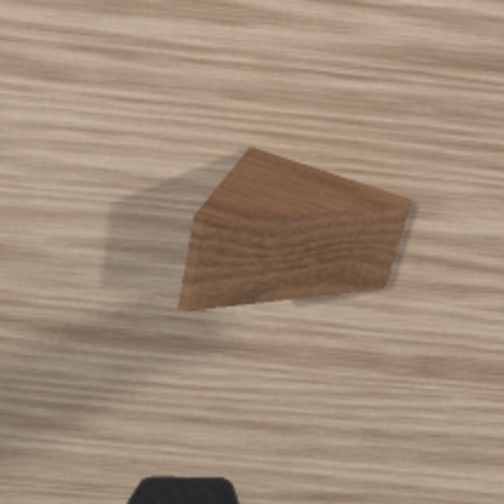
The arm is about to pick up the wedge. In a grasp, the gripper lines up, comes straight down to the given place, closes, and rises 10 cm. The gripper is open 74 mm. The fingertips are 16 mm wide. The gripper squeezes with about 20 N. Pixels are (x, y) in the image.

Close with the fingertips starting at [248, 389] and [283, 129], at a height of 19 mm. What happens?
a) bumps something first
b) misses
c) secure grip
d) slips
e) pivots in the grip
c
